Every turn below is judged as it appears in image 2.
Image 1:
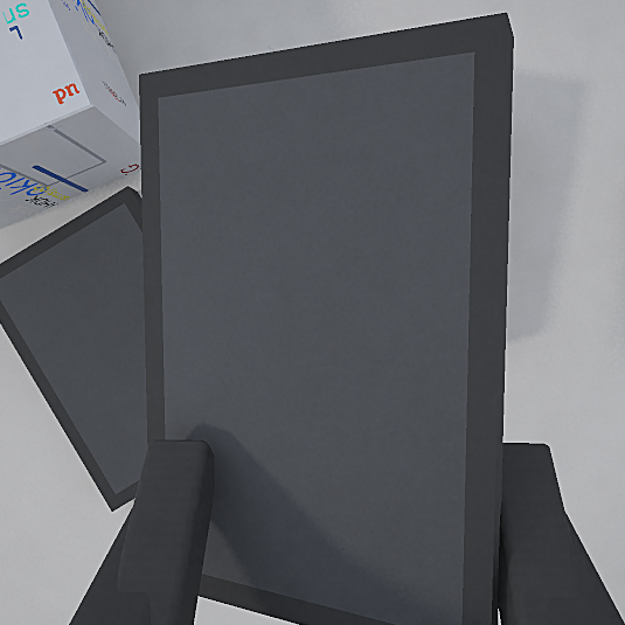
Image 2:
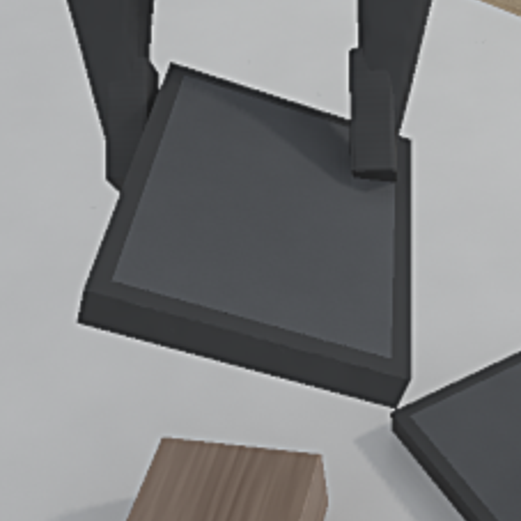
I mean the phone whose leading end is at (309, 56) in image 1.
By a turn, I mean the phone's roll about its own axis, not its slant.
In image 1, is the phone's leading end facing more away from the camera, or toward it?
away
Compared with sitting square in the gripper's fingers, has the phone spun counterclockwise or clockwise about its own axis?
clockwise
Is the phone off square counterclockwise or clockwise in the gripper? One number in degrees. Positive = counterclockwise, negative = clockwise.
-22
